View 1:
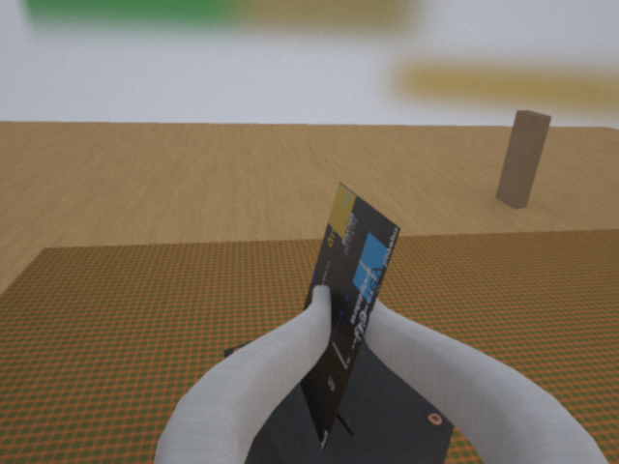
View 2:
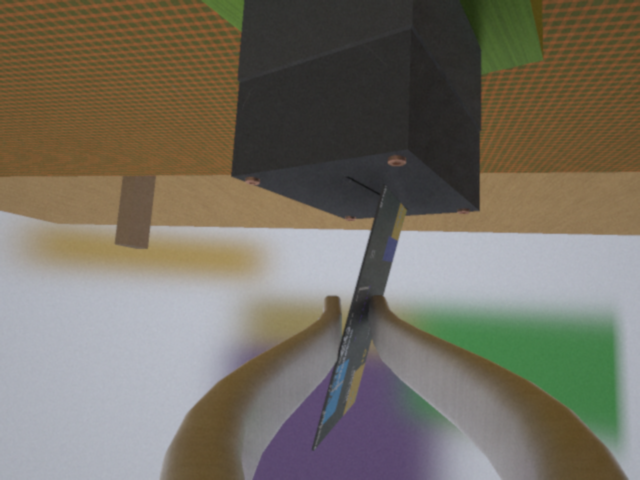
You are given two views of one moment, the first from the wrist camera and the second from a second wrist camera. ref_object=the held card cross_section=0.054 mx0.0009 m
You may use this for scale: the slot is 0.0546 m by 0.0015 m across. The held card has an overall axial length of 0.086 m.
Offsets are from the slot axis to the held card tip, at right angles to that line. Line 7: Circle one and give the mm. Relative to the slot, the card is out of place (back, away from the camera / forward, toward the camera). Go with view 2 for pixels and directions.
Forward, toward the camera, 7.8 mm
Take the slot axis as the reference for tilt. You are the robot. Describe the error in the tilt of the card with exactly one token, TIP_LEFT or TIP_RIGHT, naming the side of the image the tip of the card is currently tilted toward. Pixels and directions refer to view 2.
TIP_RIGHT
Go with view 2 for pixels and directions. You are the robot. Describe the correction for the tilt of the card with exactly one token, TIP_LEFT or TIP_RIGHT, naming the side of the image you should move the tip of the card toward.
TIP_LEFT
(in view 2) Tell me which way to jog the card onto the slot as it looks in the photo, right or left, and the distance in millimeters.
Left, 6.0 millimeters
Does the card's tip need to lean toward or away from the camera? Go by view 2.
It needs to lean away from the camera.
